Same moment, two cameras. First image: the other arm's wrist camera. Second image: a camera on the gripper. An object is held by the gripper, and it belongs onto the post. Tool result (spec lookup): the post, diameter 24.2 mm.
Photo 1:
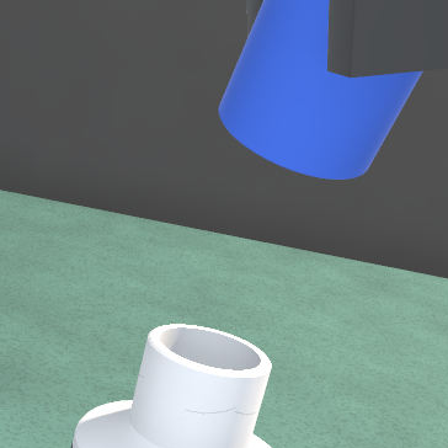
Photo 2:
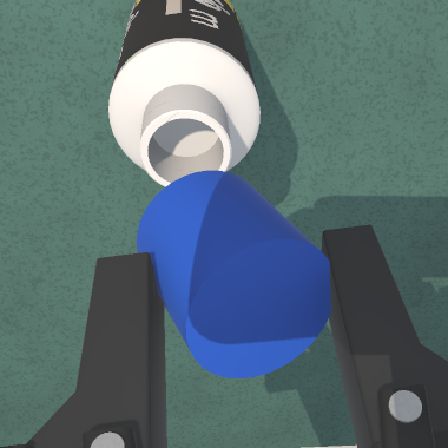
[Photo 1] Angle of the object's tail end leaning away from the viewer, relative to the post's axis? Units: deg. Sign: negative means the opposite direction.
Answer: -17
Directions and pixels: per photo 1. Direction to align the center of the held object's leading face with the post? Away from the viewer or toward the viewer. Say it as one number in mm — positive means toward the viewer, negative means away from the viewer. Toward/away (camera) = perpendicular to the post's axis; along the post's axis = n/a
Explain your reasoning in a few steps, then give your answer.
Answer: Photo 1: leading end at (293,135), post at (209,347)
Photo 2: leading end at (203,233), post at (186,153)
Let g be the gap along the axis, d the offset away from photo 1's camera, and s the offset to the right in photo 1
s ≈ 4.6 mm
In photo 1 it looks 39.6 mm out along the axis: 0.94 g + 0.34 d = 39.6
In photo 2 it looks 3.4 mm across the axis (right is positive): -0.98 d + 0.21 s = 3.4
Solving: g = 43.0 mm, d = -2.5 mm
Answer: -2.5
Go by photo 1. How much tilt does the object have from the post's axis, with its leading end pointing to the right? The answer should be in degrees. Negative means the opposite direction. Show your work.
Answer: Leading end at (293,135)
10 mm back along its center line: (318,84)
If it were straight, that would be at (308,77)
The difference has a component of 10.4 px to the right
At about 6.07 px/mm, that's 10.4 / 6.07 = 1.7 mm
Its tail end leans asin(1.7 / 10) = 10° that way, so its leading end points to the left
Answer: -10
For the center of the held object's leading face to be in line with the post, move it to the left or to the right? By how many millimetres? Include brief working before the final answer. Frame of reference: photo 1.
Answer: Leading end at (293,135), post at (209,347)
Gap along the axis ≈ 43.0 mm
Pushed straight on, it lands at (232,358)
Its miss has a component of 24.7 px to the right
Scale that way ≈ 5.33 px/mm
Offset = 24.7 / 5.33 = 4.6 mm
Answer: 4.6 mm left
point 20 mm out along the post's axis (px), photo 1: (235,250)
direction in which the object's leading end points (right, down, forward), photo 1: [-0.25, 0.75, 0.61]
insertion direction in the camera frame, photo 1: [-0.18, 0.93, 0.32]
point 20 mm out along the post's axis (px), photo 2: (186,192)
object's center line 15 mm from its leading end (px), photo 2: (231,269)
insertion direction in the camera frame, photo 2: [-0.13, -0.59, 0.80]
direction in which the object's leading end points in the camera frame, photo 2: [-0.45, -0.46, 0.76]
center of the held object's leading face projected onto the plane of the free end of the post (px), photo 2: (199,139)
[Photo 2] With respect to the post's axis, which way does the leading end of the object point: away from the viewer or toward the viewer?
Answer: away
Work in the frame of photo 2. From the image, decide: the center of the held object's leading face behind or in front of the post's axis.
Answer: in front
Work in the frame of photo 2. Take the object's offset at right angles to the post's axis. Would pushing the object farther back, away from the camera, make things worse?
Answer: No
